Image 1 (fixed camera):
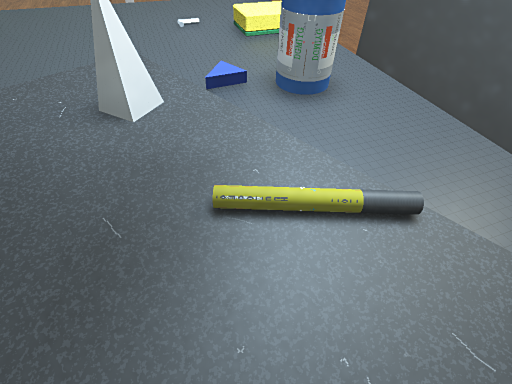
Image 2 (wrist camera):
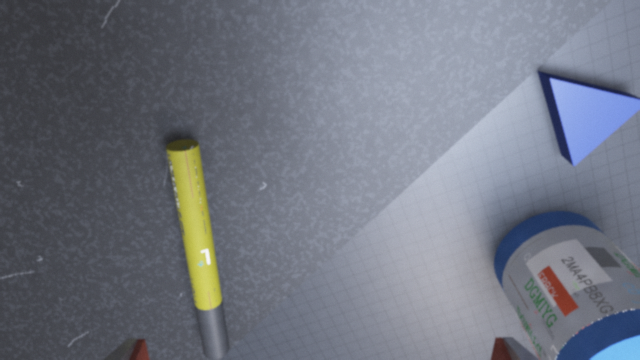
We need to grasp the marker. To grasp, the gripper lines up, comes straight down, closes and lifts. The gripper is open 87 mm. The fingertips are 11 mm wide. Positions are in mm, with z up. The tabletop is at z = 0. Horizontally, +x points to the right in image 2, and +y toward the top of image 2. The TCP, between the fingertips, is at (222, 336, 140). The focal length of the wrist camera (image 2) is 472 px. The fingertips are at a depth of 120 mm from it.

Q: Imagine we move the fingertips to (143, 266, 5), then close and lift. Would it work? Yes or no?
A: Yes

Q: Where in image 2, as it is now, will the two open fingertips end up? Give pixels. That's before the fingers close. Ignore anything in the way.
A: (107, 260) and (259, 260)
